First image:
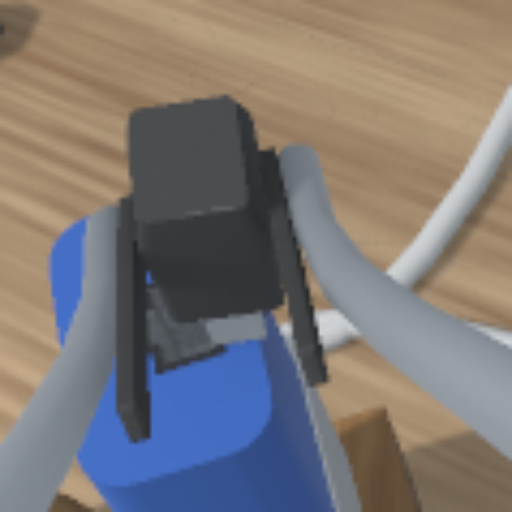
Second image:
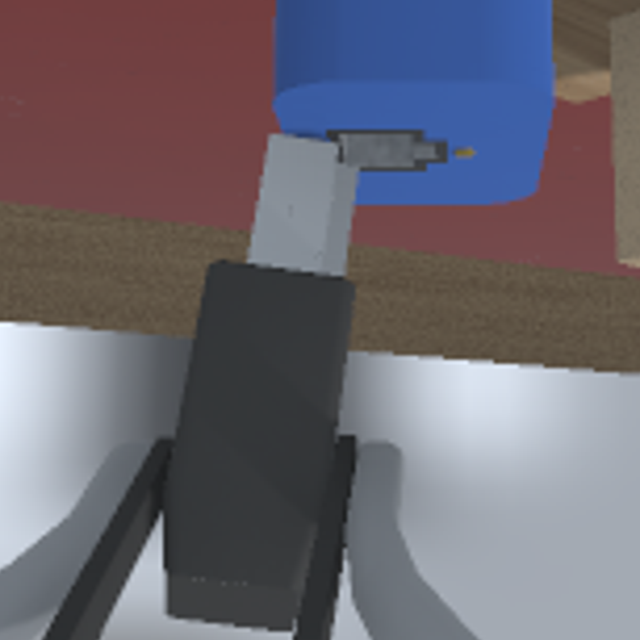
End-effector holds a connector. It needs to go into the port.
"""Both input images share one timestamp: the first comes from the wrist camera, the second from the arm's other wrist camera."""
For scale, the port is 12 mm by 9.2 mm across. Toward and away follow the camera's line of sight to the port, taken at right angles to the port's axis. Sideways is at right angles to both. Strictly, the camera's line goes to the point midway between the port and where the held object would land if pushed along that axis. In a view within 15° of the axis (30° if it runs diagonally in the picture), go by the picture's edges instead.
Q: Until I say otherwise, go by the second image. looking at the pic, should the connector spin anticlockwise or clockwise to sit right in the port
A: anticlockwise
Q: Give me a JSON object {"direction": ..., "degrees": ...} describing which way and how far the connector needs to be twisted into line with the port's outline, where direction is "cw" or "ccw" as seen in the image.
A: {"direction": "ccw", "degrees": 7.4}
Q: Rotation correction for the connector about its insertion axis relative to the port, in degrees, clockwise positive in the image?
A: -7.4
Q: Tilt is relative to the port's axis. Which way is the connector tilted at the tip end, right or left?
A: Right
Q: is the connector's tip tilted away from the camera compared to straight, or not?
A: yes
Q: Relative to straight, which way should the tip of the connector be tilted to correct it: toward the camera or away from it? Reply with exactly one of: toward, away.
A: toward
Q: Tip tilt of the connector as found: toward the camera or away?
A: As found, the tip is tilted 16.7° away from the camera.
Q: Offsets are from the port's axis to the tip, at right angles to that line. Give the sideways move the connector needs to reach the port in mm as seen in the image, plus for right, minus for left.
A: +7 mm
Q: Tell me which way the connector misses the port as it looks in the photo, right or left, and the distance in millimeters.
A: Left, 7 millimeters
